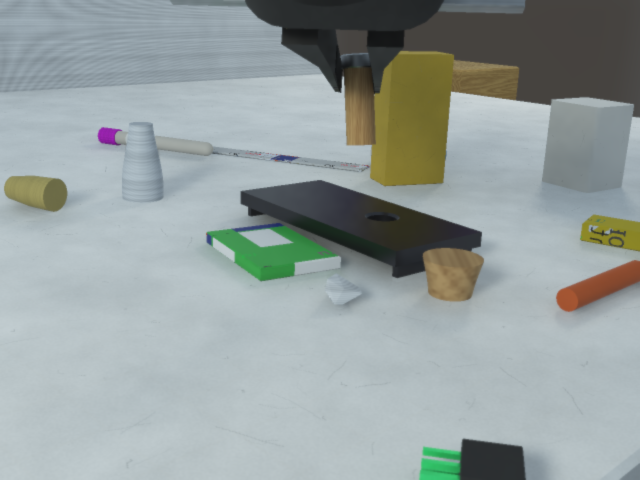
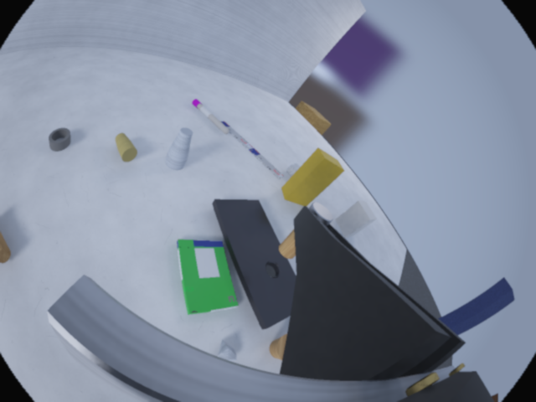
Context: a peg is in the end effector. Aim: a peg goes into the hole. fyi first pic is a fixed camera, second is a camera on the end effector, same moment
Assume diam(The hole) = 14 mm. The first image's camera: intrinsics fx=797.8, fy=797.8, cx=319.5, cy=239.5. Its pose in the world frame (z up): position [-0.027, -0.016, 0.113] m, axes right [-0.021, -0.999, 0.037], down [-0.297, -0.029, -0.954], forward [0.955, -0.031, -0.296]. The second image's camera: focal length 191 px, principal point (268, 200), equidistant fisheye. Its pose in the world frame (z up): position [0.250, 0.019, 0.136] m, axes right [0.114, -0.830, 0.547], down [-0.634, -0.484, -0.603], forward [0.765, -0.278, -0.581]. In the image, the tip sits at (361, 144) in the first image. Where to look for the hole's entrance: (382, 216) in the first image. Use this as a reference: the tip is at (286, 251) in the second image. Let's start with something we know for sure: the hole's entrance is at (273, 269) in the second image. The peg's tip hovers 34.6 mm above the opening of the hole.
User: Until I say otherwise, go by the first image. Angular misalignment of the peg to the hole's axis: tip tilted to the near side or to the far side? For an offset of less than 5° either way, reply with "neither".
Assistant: near side
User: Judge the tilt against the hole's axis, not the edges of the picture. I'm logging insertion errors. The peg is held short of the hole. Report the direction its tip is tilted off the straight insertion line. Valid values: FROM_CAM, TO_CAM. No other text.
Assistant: TO_CAM
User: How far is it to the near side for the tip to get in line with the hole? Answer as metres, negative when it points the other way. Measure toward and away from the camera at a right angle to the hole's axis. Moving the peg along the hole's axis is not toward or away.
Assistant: -0.0061
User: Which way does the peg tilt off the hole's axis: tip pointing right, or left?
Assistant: right
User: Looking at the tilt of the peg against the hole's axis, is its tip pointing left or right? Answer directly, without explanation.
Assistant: right
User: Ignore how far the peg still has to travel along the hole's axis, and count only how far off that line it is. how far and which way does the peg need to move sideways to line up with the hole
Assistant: 11.4 mm right
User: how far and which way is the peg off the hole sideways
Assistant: 11.4 mm left
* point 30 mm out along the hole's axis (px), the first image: (385, 153)
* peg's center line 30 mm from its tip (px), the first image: (358, 77)
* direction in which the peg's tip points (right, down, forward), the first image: [0.04, 0.99, 0.16]
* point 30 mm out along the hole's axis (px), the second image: (296, 254)
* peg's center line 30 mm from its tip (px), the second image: (313, 222)
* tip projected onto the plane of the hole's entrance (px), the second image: (260, 269)
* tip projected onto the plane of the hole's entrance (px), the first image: (357, 218)
